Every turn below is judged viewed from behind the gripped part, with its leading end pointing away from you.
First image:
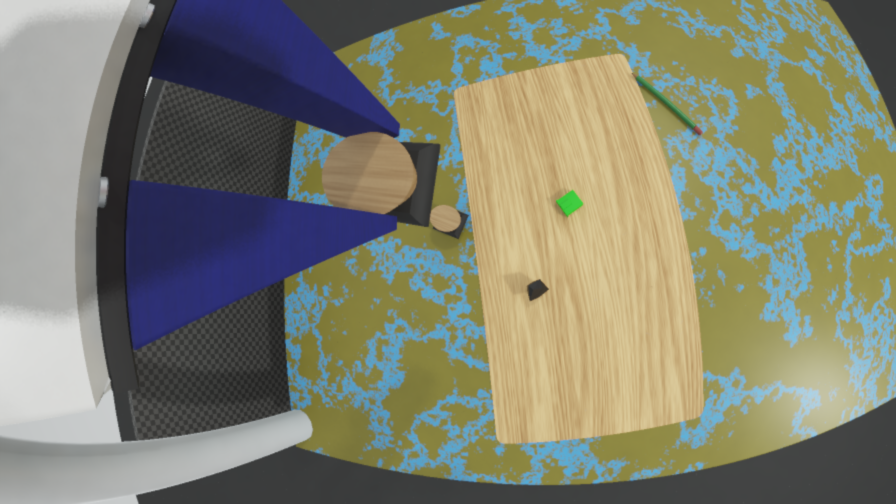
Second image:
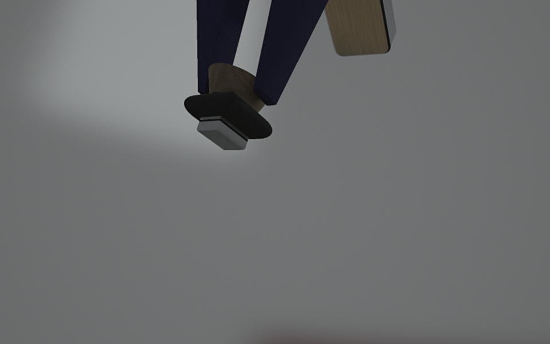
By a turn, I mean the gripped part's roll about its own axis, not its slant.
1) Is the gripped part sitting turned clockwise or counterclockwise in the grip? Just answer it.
Clockwise
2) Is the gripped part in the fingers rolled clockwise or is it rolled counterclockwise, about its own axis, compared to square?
Clockwise
